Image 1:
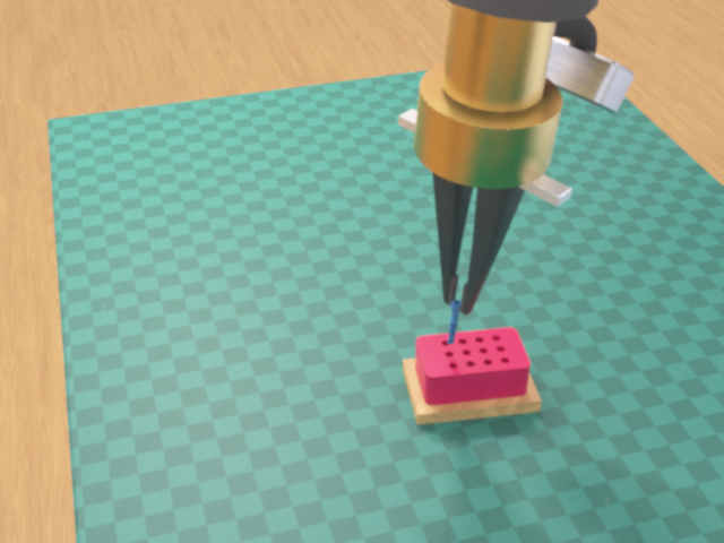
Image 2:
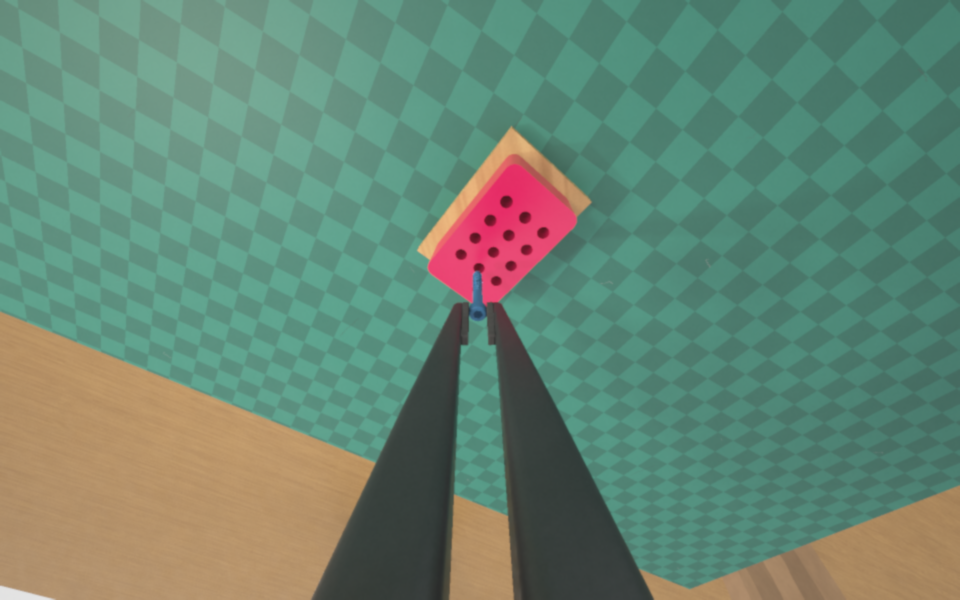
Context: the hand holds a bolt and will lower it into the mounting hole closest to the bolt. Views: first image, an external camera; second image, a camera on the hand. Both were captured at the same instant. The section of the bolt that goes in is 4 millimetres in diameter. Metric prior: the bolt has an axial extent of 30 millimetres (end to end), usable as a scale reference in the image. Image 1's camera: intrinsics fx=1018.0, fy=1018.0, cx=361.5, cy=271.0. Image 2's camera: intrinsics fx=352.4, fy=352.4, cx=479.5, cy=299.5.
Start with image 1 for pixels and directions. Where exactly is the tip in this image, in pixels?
[450, 342]
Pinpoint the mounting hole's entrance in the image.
[449, 354]
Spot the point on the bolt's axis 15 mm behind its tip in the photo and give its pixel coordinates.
[453, 322]
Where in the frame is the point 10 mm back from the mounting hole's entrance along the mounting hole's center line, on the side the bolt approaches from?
[450, 340]
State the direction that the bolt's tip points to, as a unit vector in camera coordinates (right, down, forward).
[-0.06, 0.78, 0.63]
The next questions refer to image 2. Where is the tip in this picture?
[477, 275]
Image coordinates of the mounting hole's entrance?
[479, 268]
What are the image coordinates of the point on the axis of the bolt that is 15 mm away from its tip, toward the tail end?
[477, 293]
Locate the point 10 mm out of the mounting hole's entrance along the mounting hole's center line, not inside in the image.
[477, 278]
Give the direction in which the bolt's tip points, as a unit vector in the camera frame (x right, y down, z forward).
[-0.01, -0.52, 0.85]
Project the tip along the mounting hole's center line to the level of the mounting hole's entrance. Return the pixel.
[478, 266]
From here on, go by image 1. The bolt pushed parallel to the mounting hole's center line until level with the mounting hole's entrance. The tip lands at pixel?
[450, 353]
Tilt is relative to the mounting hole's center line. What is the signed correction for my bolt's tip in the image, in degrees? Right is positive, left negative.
4°
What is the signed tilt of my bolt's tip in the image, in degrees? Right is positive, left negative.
-4°
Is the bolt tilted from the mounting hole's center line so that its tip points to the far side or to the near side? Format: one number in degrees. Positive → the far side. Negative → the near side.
3
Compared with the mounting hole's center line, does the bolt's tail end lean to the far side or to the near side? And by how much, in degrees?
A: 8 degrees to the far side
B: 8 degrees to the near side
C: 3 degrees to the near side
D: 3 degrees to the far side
C
